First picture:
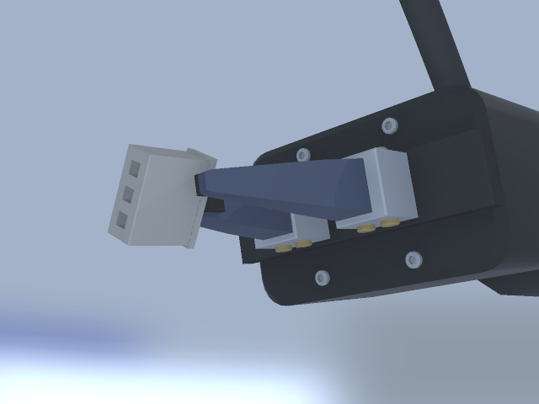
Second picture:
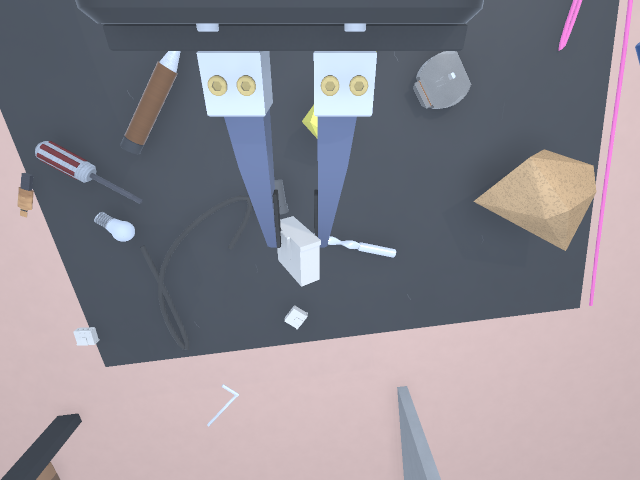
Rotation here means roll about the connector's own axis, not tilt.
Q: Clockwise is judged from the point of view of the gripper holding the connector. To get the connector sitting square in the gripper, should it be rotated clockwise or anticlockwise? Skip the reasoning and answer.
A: clockwise

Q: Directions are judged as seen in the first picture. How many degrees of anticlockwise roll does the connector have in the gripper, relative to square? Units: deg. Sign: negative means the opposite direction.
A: -31.8
